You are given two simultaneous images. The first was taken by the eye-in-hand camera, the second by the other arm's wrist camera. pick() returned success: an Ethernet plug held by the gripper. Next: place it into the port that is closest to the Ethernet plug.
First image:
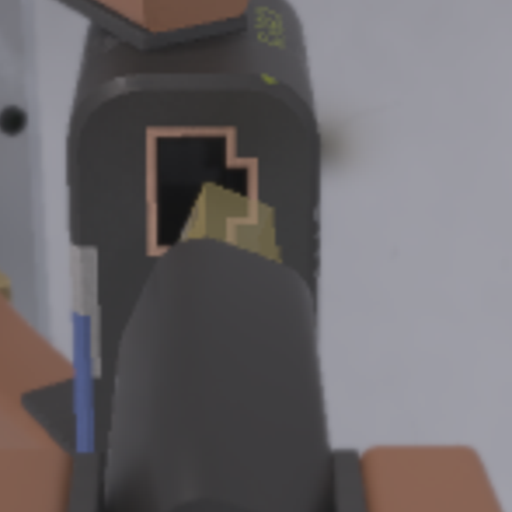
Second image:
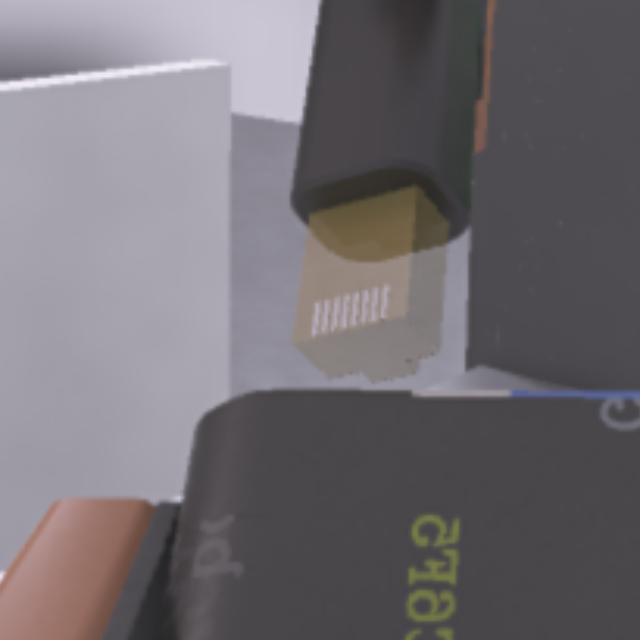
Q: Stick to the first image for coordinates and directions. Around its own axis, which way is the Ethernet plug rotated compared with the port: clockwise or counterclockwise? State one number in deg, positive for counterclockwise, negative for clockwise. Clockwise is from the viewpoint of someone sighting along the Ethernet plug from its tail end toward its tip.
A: -23
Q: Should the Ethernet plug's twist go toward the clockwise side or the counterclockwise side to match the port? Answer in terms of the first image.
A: counterclockwise
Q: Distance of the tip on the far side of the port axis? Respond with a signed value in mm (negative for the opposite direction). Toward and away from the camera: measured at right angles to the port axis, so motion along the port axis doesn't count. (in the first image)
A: -0.1
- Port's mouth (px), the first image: (191, 192)
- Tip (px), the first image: (214, 246)
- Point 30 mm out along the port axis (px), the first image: (187, 346)
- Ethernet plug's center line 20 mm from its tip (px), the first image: (215, 357)
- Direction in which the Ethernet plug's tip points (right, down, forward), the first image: [-0.01, -0.32, 0.95]
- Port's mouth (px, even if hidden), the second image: (351, 458)
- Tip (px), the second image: (366, 350)
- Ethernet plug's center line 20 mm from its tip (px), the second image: (384, 176)
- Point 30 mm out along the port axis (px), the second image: (381, 177)
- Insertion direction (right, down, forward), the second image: [-0.02, 0.77, -0.64]
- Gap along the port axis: 11.9 mm
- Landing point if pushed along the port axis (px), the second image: (353, 470)
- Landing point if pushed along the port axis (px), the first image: (214, 191)
